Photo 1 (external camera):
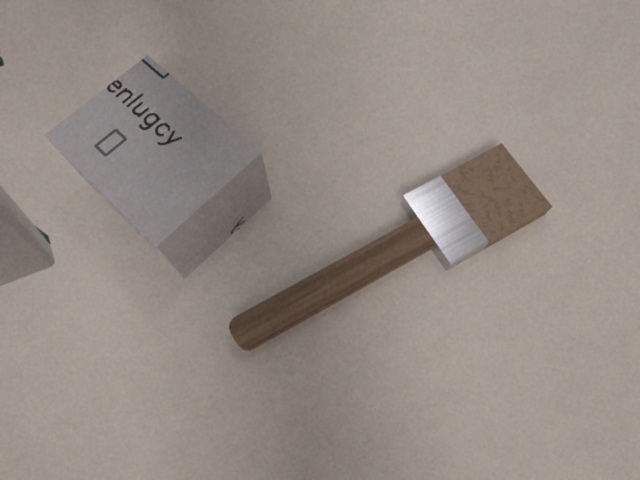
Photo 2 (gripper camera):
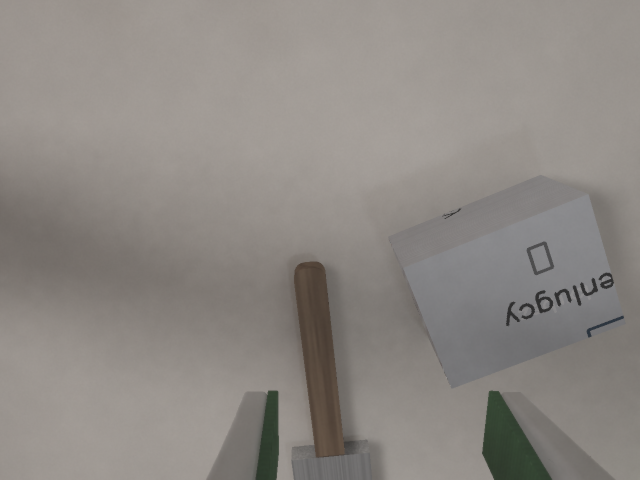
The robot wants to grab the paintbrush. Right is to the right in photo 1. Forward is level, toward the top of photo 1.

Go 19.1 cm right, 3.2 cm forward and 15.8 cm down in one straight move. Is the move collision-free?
Yes
